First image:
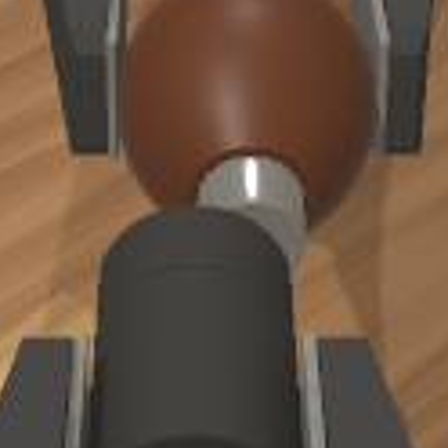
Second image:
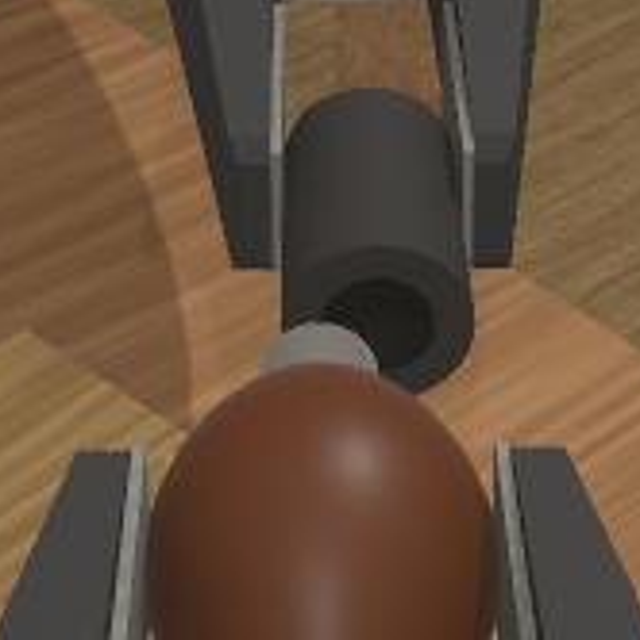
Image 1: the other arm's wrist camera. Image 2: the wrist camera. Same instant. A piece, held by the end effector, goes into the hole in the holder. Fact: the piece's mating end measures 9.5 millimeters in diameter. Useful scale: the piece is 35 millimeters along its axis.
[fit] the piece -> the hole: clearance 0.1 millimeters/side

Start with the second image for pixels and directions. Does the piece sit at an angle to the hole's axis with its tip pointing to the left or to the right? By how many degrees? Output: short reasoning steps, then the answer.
Tip at (319, 367)
20 mm back along its center line: (321, 558)
If it were straight, that would be at (321, 558)
The difference has a component of 0.0 px to the left
At about 13.89 px/mm, that's 0.0 / 13.89 = 0.0 mm
Its tail end leans asin(0.0 / 20) = 0° that way
Answer: 0 deg

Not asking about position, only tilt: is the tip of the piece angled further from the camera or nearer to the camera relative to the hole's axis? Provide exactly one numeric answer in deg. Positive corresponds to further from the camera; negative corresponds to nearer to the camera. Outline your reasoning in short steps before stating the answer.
If it were straight, the piece would be seen about 41° from end-on
It's seen about 41° from end-on
Its tail end leans 41 - 41 = 0°
Answer: 0
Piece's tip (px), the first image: (252, 246)
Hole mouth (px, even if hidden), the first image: (195, 284)
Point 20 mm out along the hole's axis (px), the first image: (195, 134)
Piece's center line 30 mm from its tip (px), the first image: (243, 44)
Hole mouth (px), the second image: (378, 325)
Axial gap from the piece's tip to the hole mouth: 4.9 mm
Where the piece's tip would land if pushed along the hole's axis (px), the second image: (318, 328)
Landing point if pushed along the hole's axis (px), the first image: (254, 286)
